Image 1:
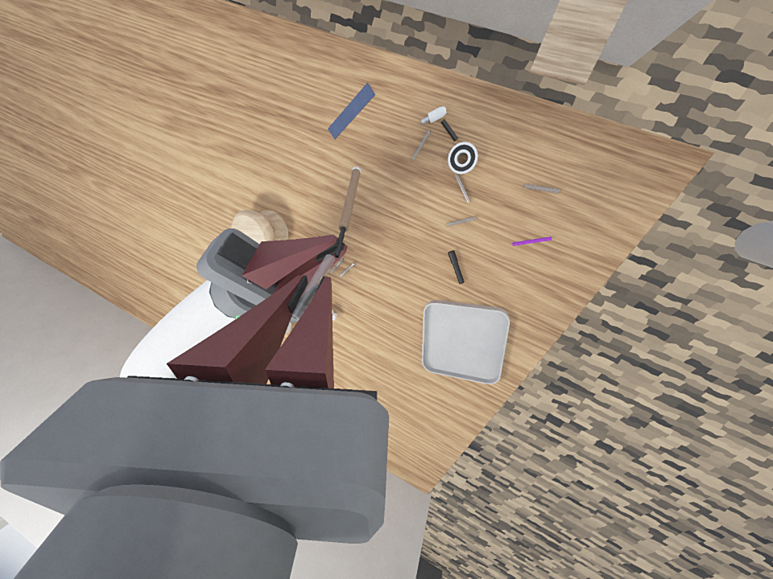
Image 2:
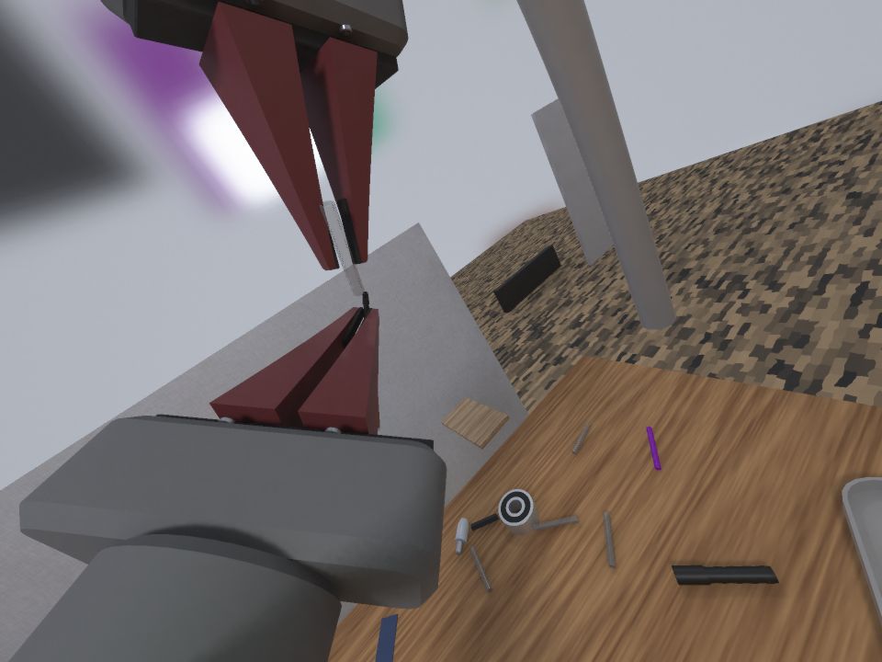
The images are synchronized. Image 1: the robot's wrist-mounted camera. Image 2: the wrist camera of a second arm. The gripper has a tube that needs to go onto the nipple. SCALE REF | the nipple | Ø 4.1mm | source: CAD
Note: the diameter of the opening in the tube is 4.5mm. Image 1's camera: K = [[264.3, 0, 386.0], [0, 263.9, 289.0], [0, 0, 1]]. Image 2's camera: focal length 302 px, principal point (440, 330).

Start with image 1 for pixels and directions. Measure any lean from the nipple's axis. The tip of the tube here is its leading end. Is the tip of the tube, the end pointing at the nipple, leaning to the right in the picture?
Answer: Yes
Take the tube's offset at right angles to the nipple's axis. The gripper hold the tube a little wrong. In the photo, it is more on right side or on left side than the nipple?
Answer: Left side
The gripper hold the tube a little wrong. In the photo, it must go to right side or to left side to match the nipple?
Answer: Right side
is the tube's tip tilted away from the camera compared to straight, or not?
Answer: no
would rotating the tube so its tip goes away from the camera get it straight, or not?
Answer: yes
